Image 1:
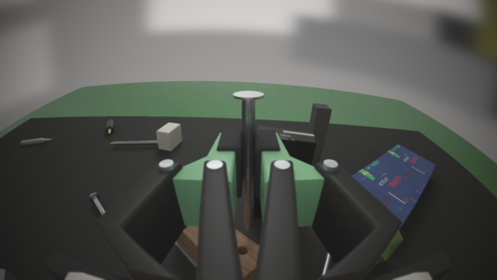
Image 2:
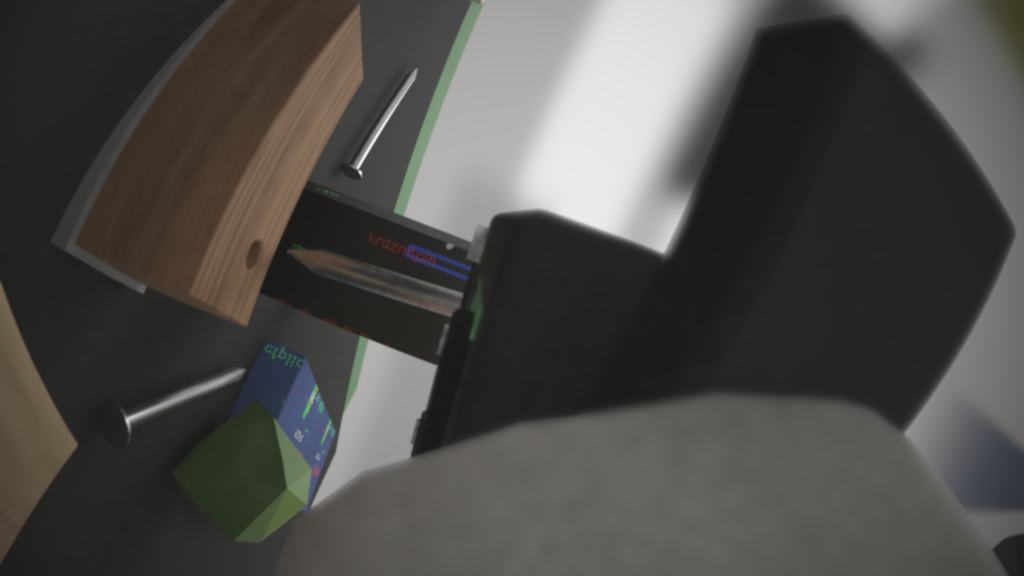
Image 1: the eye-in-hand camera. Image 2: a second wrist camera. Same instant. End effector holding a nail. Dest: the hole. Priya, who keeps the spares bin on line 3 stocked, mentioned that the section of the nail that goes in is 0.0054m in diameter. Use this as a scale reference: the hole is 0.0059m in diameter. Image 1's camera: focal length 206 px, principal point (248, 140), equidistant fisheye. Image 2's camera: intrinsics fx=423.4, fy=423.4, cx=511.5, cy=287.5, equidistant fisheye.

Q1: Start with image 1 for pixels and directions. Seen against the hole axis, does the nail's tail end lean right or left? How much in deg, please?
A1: 0°
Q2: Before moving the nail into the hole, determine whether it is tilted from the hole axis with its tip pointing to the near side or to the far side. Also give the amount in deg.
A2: Far side, 1°
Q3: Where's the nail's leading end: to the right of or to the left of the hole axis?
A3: Right
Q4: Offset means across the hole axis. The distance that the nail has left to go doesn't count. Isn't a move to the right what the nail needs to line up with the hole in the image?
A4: No
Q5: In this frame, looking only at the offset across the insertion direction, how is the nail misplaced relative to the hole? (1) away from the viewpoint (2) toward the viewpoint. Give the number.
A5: 1
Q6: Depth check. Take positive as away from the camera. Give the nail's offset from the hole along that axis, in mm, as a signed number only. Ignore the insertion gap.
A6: +11.9
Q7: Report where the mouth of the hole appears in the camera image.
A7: (242, 250)
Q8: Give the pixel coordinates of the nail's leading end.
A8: (248, 232)
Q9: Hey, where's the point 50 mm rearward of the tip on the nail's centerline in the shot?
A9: (248, 158)
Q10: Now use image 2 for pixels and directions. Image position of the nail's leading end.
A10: (287, 250)
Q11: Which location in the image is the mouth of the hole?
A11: (254, 255)
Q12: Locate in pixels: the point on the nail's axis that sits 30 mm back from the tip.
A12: (415, 292)
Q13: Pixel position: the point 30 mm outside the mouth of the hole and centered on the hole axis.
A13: (398, 301)
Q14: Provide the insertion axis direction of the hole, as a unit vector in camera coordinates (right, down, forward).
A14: [-0.95, -0.29, -0.15]
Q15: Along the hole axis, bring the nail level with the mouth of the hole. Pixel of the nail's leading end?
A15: (280, 248)
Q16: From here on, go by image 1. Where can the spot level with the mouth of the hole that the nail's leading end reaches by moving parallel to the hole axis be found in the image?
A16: (248, 234)
